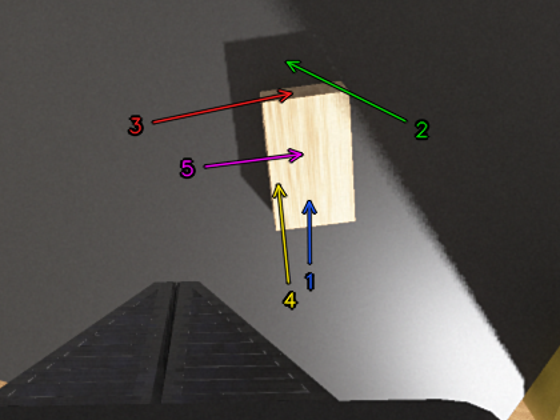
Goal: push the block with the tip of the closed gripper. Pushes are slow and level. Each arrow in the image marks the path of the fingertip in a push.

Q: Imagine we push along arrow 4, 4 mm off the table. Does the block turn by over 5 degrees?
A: Yes.
